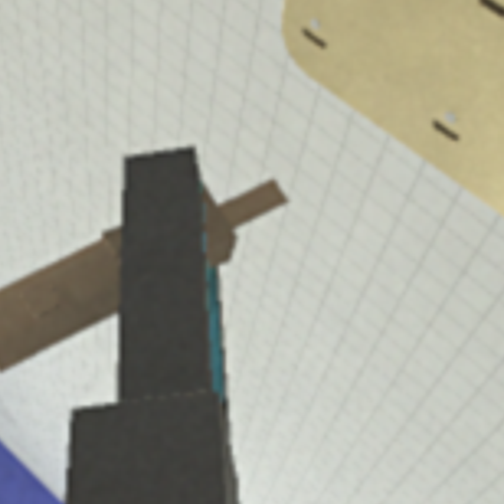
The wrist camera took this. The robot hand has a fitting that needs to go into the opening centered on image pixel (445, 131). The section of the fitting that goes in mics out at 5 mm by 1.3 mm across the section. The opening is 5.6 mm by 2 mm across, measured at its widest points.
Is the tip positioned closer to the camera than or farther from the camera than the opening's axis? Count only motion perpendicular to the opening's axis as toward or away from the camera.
Farther

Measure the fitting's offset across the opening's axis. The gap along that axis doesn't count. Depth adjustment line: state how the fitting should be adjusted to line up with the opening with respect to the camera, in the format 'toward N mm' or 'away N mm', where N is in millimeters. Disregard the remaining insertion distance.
toward 3.2 mm

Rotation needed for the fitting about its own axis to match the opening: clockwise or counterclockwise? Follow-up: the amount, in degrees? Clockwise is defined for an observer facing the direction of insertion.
Hard to tell from this view: somewhere between 14.0 degrees clockwise and 27.0 degrees counterclockwise. I'd look again from closer, or from another side.

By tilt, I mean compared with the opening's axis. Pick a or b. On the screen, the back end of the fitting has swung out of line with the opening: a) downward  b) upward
b

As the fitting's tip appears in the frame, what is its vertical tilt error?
Tip tilted down

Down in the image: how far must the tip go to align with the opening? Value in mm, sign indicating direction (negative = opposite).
11.1

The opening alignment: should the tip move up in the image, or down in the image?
Down

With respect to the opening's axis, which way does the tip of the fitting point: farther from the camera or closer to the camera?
Closer

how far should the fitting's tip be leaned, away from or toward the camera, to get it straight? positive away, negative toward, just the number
+5.7°
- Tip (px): (281,191)
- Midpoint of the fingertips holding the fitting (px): (173,216)
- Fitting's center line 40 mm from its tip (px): (61,300)
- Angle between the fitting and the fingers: 62.4 degrees
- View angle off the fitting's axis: 68.5 degrees
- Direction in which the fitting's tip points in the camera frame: [0.87, -0.45, 0.22]
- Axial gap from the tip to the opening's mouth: 28.4 mm
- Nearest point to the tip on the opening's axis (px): (335,235)
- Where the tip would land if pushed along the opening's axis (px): (391,91)
